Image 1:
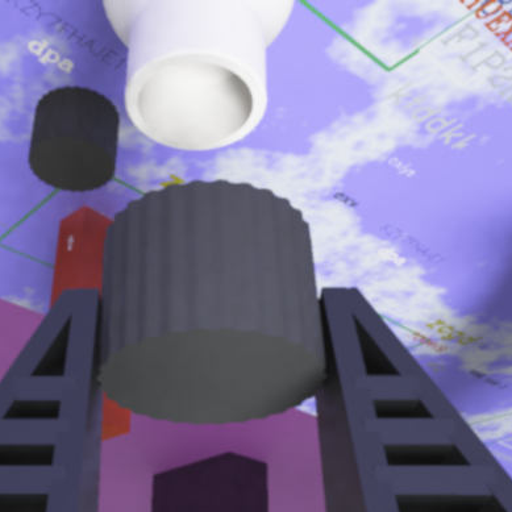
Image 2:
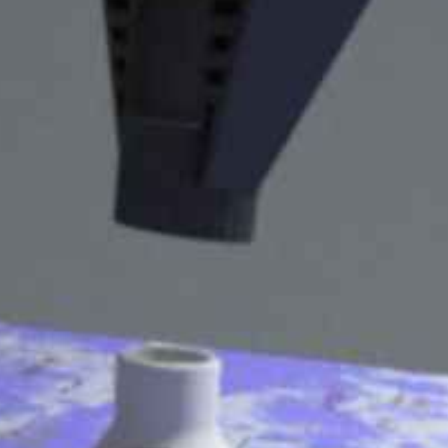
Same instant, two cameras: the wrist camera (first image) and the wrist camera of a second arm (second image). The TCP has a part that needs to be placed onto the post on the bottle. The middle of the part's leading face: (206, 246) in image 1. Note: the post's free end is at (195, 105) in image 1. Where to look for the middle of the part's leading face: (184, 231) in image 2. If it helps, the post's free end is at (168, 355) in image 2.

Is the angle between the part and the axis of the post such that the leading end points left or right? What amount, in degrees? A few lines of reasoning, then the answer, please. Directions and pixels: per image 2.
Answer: Leading end at (184, 231)
20 mm back along its center line: (192, 142)
If it were straight, that would be at (188, 142)
The difference has a component of 4.3 px right
At about 4.52 px/mm, that's 4.3 / 4.52 = 1.0 mm
Its back end leans asin(1.0 / 20) = 3° that way, so its leading end points left
Answer: 3° left
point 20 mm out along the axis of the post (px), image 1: (192, 198)
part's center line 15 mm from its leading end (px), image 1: (209, 330)
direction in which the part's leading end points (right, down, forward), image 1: [0.01, -0.87, 0.49]
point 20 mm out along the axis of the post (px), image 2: (172, 272)
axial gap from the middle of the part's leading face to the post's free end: 30.0 mm
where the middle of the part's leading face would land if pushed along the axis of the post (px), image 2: (177, 357)
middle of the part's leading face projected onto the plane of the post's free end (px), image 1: (208, 100)
